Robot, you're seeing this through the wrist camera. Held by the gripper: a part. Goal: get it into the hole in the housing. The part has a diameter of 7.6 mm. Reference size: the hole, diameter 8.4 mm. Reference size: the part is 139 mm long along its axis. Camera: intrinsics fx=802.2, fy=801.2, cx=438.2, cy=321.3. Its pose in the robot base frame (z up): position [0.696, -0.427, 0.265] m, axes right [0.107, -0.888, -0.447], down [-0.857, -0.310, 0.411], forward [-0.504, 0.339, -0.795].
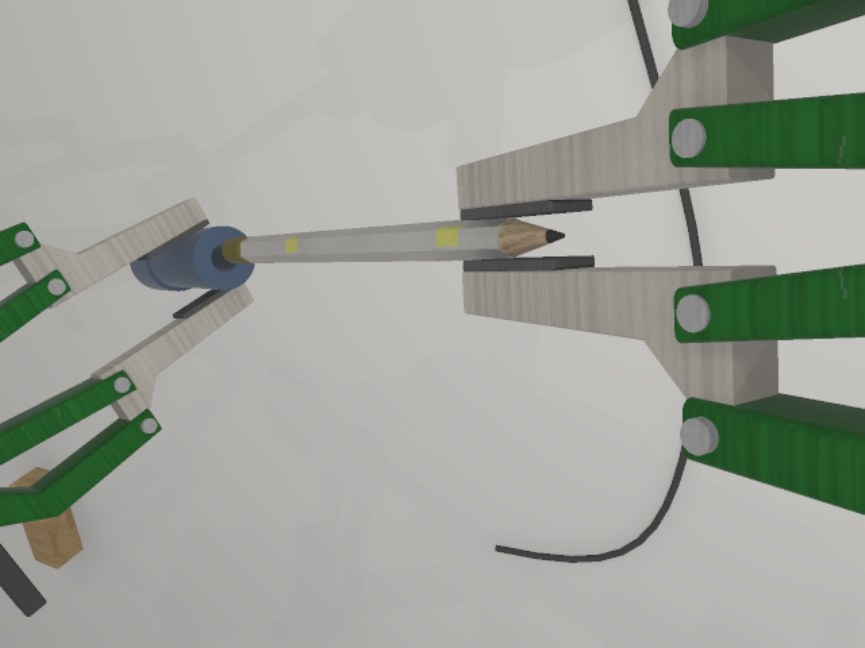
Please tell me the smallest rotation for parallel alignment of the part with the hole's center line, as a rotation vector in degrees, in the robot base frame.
[0, 0, 0]
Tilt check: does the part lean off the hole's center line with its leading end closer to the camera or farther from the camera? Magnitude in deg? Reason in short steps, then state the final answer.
If it were straight, the part would be seen about 21° from end-on
It's seen about 21° from end-on
Its tail end leans 21 - 21 = 0°
=> 0°
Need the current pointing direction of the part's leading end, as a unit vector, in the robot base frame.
[-0.42, 0.81, -0.41]
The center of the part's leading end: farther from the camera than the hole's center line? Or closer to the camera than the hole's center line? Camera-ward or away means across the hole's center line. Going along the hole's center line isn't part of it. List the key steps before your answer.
Leading end at [233, 250], hole at [225, 258]
Gap along the axis ≈ 9.0 mm
Pushed straight in, it lands at [222, 251]
Its miss has a component of 2.7 px closer to the camera
Scale that way ≈ 3.14 px/mm
Offset = 2.7 / 3.14 = 0.9 mm
=> Closer
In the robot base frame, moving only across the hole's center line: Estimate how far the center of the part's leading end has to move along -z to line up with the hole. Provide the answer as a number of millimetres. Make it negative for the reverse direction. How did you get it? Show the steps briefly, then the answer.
Move down in the image ≈ 2.1 mm, along [-0.90, -0.31, 0.32]
Move farther from the camera ≈ 0.9 mm, along [-0.13, -0.50, -0.86]
z: 2.1 × 0.32 + 0.9 × -0.86 = -0.1 mm
=> 0.1
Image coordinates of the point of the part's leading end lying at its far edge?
[241, 250]
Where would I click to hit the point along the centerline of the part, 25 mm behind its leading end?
[267, 249]
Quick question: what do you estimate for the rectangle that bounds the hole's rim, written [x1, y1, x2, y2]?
[211, 244, 238, 271]
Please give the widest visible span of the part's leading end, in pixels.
19
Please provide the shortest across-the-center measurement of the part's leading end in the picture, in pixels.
18
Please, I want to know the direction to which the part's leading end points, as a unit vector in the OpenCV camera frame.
[-0.58, -0.05, 0.81]
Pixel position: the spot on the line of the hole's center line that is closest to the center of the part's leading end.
[236, 257]
